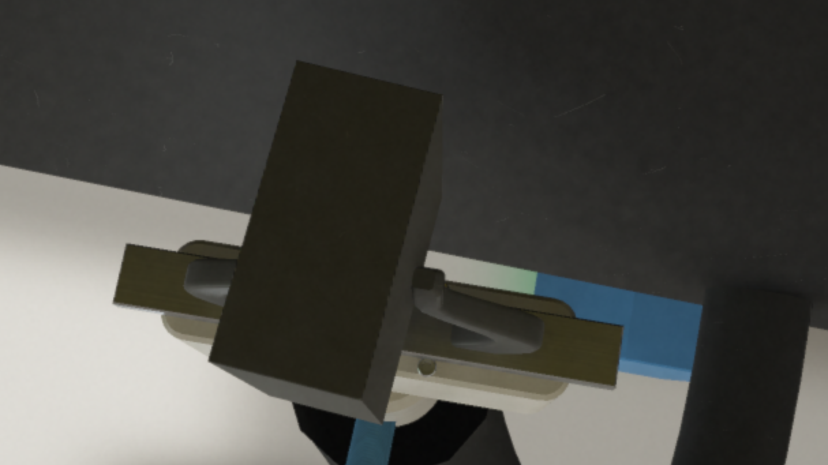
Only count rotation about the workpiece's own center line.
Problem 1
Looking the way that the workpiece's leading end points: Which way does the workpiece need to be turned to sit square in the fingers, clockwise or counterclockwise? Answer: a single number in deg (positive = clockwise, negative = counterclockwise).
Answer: 5
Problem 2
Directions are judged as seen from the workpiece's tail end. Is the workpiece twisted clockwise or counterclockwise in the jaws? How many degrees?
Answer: 5 deg counterclockwise
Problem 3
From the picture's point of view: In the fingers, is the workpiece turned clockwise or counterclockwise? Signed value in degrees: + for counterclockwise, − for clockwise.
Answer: -5
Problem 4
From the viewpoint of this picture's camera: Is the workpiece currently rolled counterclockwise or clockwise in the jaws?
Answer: Clockwise
